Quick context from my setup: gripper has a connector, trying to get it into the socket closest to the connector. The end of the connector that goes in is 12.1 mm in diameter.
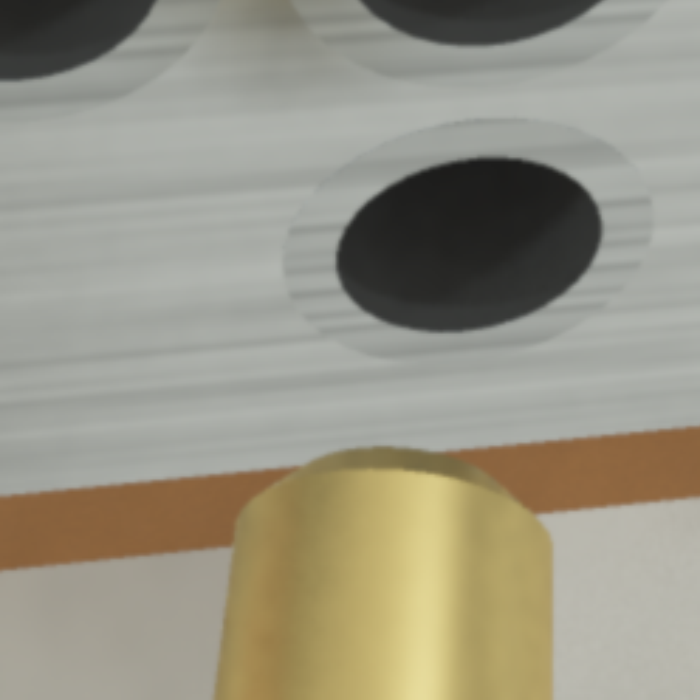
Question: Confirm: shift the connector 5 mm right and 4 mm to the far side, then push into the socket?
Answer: Not yet. Swing the connector's back end 12° right and 5° to the near side, pivoting on its tip. Then make that move, and slide it straight in.
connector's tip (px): [397, 498]
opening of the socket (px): [469, 247]
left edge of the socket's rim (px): [336, 272]
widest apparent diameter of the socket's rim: 270 px
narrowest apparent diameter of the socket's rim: 170 px
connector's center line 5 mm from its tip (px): [388, 628]
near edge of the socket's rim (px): [456, 159]
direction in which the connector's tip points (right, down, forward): [0.07, -0.71, 0.70]
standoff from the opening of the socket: 15 mm
